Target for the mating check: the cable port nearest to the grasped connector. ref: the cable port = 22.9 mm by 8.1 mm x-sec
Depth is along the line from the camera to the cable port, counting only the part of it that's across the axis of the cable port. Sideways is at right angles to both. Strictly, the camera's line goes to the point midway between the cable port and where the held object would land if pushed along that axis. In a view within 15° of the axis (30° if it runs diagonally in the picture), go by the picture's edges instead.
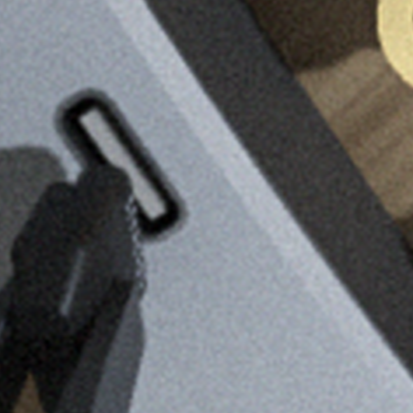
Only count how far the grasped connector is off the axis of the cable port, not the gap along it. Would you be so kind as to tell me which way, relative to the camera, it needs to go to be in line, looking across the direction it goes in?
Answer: Toward the camera
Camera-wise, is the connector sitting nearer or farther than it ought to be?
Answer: farther
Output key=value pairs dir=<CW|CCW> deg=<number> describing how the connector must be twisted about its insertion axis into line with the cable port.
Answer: dir=CCW deg=31.7
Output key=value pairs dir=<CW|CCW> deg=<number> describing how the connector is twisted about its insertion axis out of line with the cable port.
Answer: dir=CW deg=31.7
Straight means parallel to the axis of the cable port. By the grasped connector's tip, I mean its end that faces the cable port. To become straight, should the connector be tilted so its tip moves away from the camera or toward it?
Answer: It should be tilted so its tip moves away from the camera.
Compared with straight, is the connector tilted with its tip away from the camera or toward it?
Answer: It's tilted with its tip toward the camera.
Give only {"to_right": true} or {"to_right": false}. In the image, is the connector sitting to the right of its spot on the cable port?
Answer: {"to_right": true}
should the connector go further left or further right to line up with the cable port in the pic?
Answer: further left
